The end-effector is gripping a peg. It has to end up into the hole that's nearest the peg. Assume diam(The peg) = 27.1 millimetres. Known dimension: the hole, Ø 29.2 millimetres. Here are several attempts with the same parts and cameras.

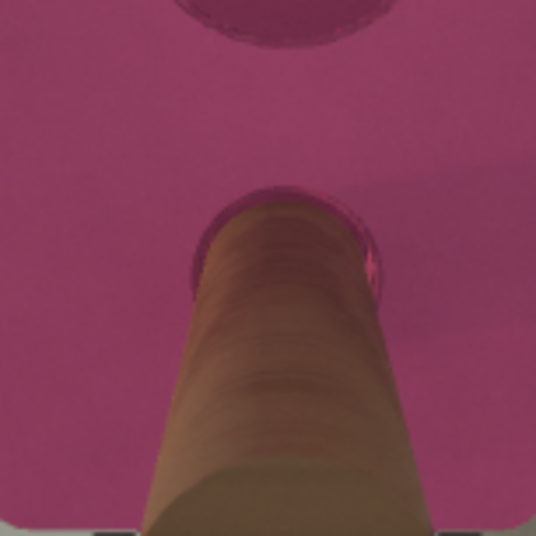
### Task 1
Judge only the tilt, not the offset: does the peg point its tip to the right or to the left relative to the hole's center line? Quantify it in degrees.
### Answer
0°

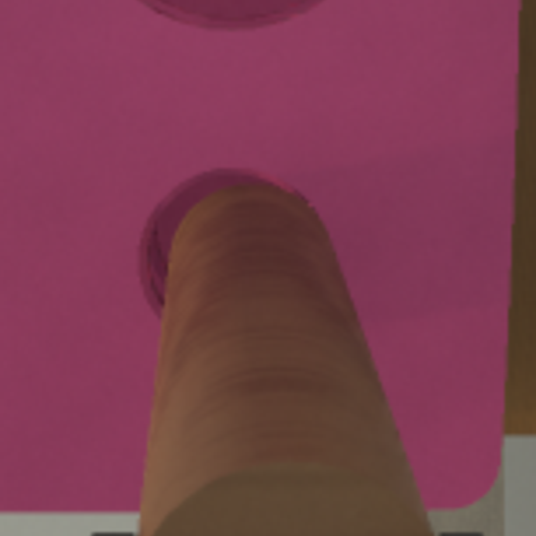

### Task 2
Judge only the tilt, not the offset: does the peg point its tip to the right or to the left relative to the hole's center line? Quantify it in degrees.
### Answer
2° left

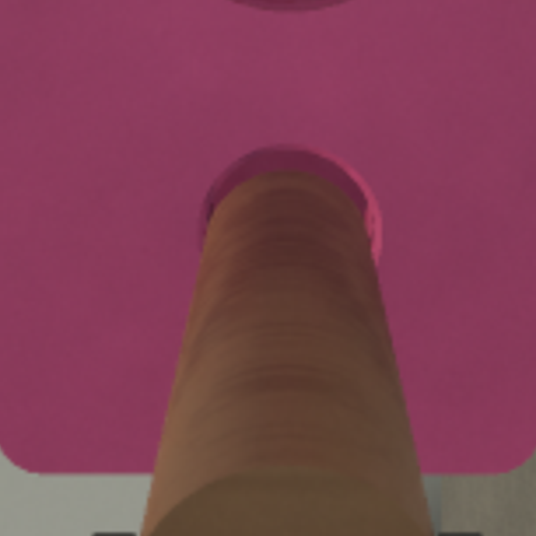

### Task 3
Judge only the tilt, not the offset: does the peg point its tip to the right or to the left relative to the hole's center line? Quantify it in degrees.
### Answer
0°

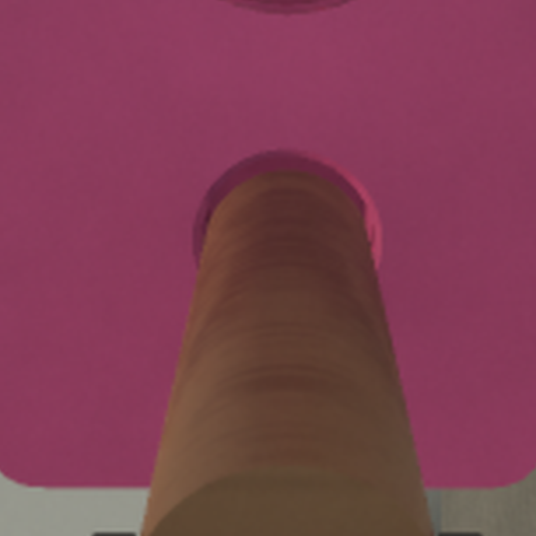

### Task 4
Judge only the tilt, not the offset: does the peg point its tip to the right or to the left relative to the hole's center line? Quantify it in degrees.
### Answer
0°

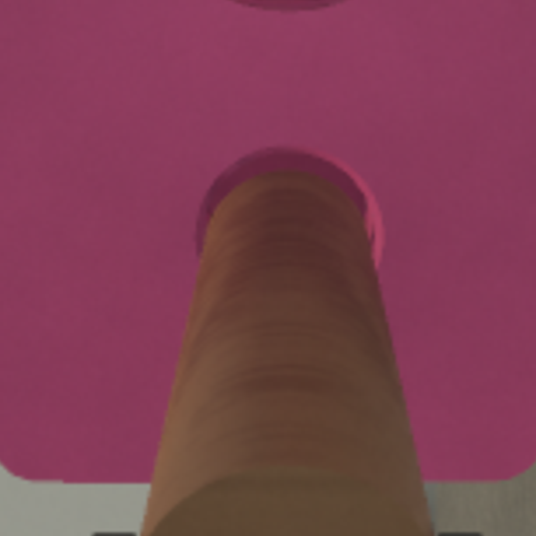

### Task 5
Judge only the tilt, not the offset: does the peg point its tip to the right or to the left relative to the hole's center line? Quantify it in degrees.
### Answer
0°

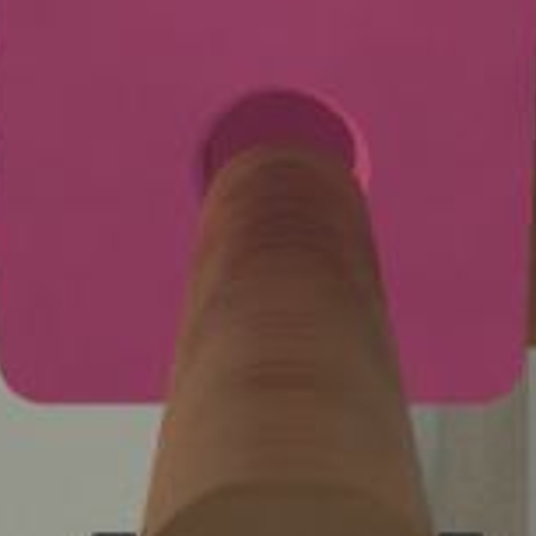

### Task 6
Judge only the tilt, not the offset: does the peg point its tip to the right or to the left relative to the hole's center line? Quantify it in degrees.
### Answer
0°

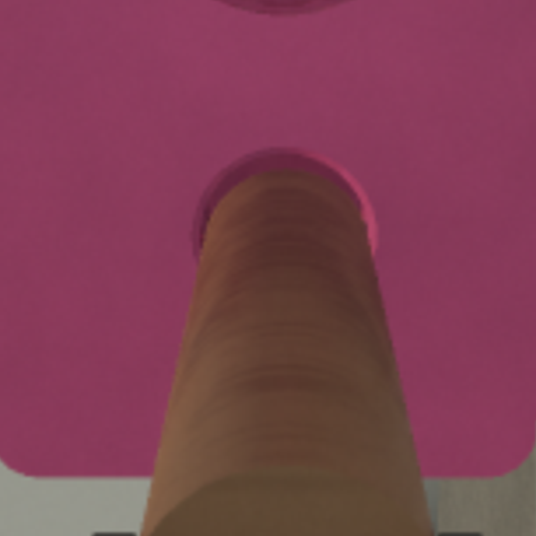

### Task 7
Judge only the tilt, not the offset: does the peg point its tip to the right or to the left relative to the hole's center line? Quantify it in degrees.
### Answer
0°

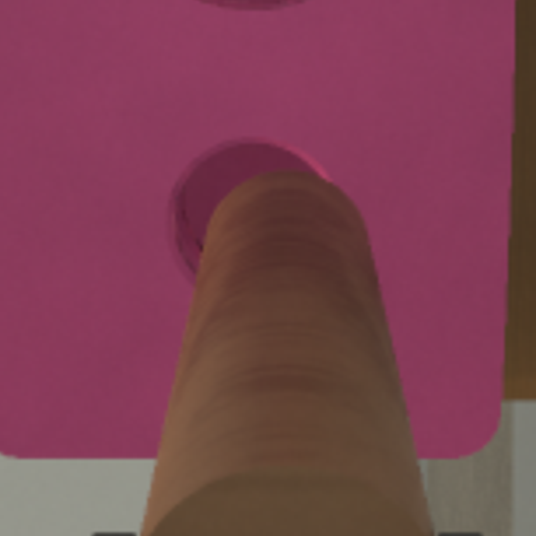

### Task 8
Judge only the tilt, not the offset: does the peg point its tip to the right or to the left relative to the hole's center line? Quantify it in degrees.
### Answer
0°
